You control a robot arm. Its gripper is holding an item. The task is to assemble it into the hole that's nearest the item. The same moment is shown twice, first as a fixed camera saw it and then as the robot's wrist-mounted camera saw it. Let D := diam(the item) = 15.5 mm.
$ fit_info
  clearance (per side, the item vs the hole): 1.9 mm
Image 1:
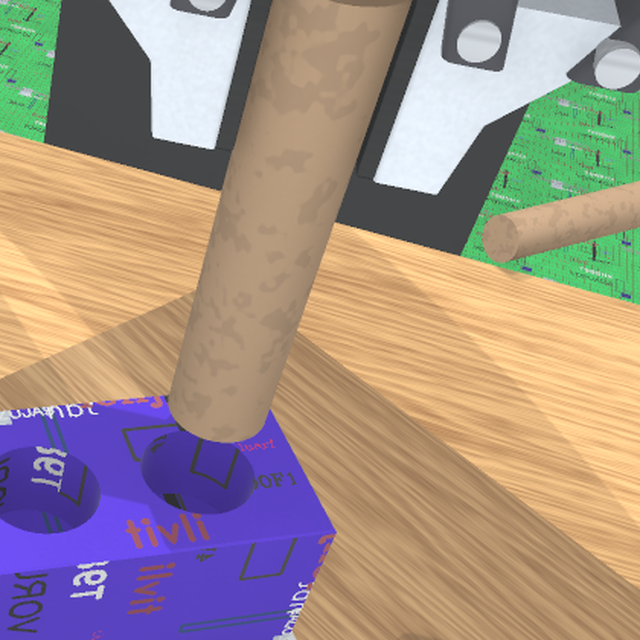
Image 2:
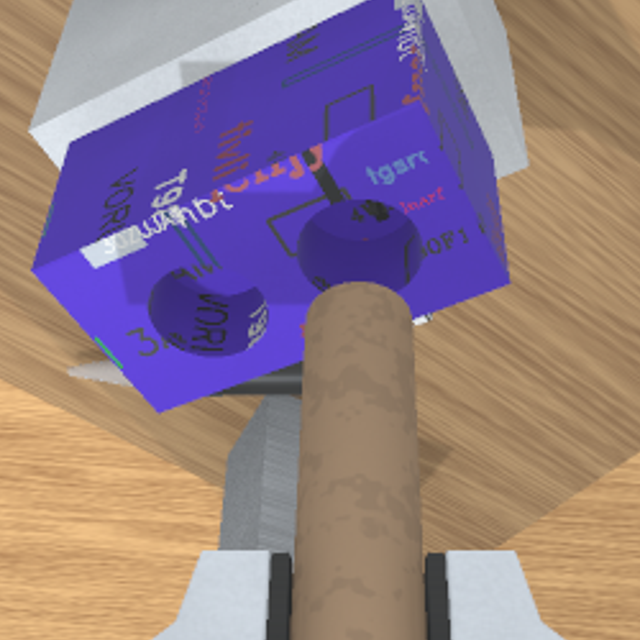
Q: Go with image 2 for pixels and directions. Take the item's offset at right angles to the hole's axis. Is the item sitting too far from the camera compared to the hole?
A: Yes

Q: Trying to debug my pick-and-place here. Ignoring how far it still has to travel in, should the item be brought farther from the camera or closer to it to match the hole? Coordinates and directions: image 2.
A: Closer

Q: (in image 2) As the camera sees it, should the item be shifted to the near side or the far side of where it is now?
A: the near side
